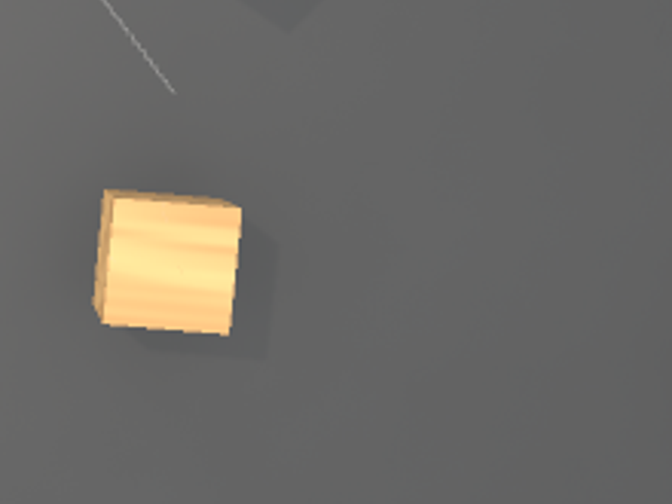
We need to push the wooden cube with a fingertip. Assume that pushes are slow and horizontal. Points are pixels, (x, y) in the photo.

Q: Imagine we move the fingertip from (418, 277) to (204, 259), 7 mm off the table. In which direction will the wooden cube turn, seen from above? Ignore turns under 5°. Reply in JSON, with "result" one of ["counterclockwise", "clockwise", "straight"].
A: {"result": "straight"}
